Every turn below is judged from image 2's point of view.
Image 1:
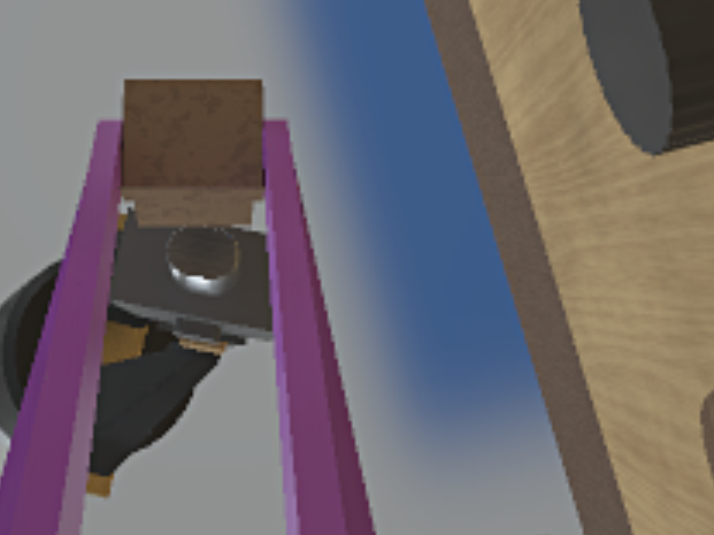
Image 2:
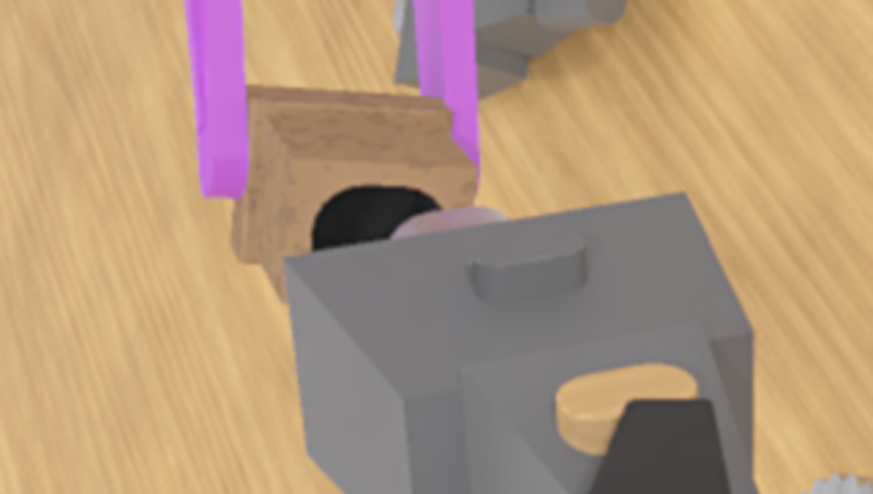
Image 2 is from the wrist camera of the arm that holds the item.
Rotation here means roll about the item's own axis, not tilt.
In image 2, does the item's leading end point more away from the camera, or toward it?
Away
